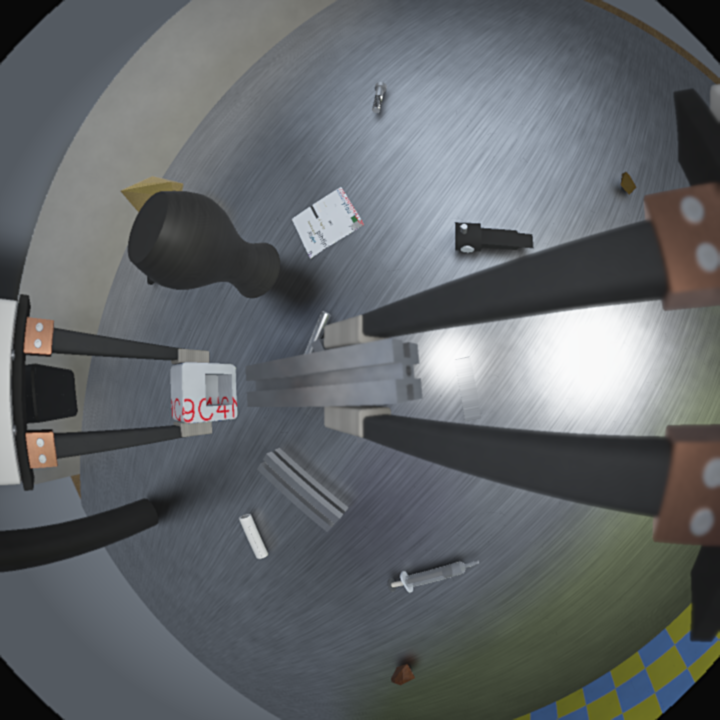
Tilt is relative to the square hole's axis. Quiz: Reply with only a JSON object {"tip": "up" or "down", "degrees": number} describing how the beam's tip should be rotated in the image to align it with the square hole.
{"tip": "up", "degrees": 2}
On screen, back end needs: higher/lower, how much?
Lower, 2°
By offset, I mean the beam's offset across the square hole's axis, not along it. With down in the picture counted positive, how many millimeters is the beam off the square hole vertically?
-1.3 mm
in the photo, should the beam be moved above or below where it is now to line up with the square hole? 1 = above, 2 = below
2
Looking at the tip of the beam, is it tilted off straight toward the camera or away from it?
Away
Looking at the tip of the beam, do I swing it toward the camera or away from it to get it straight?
Toward
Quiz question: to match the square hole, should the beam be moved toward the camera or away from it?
Away from it
